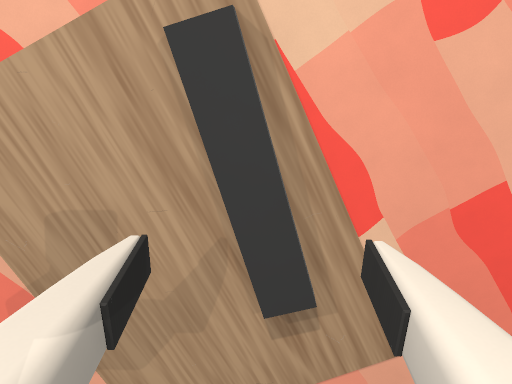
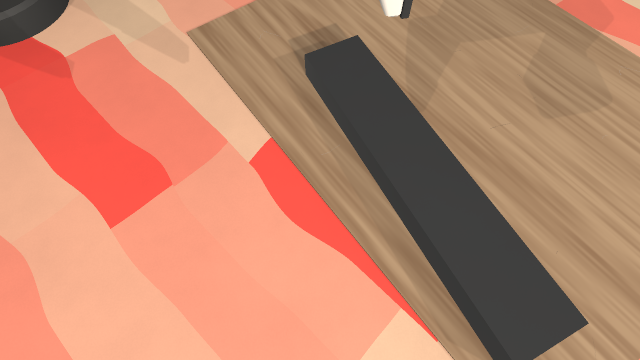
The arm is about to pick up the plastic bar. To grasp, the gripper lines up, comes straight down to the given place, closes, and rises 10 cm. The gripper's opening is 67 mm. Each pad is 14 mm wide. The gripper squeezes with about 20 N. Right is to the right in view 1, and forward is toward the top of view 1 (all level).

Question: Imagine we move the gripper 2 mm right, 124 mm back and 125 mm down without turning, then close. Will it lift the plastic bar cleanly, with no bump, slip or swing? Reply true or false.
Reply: false

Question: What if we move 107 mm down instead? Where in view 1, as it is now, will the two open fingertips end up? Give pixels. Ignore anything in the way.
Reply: (200, 157) and (316, 159)

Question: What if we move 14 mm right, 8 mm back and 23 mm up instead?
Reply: (181, 326) and (434, 332)
